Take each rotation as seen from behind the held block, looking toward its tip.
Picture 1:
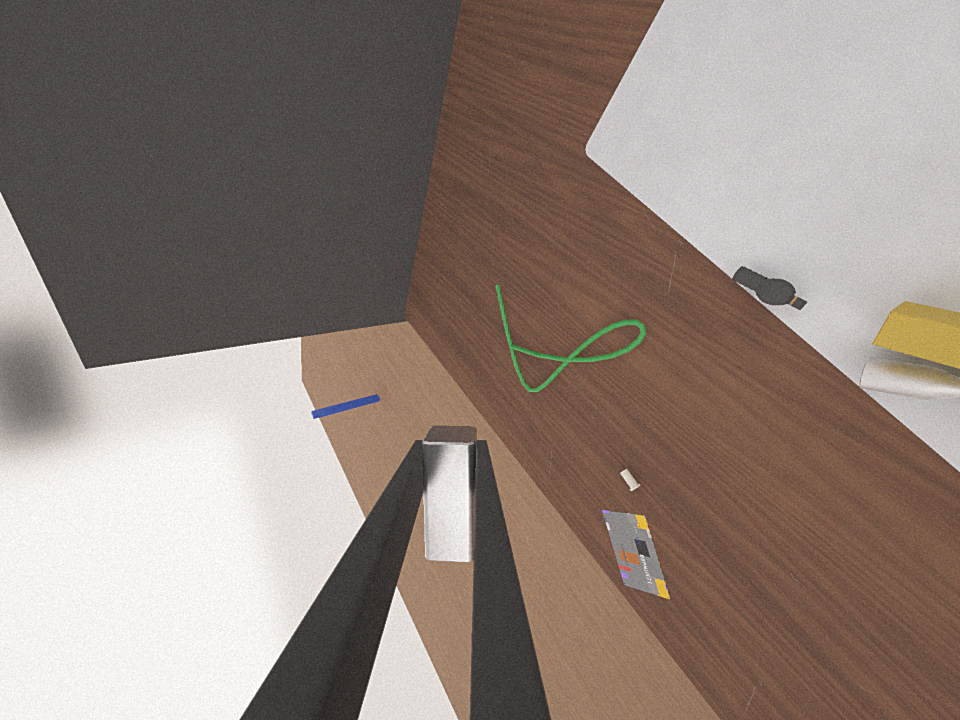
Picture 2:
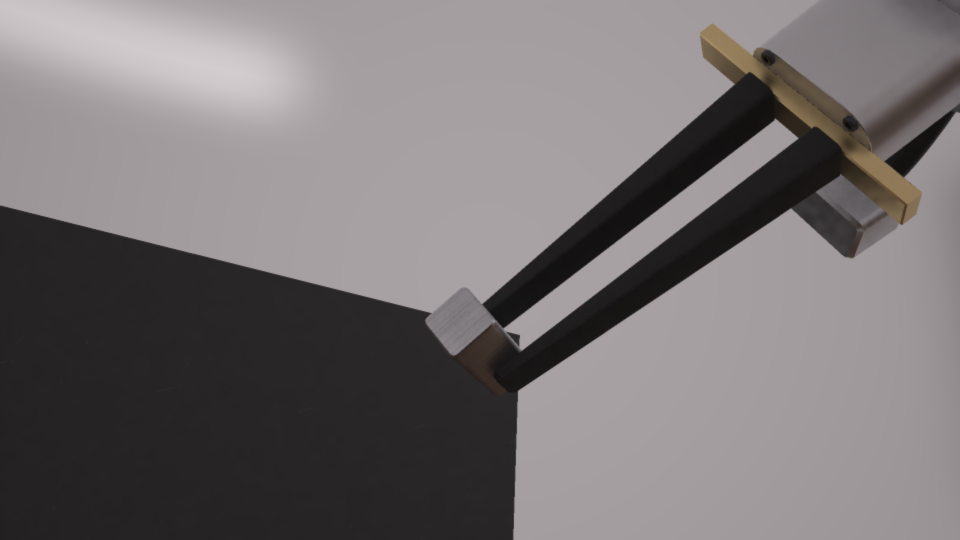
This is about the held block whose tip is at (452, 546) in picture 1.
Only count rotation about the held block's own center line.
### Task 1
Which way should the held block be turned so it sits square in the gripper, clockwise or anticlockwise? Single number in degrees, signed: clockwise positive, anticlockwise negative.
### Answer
-4

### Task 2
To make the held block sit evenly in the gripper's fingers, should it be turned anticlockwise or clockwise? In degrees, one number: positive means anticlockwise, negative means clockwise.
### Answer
4
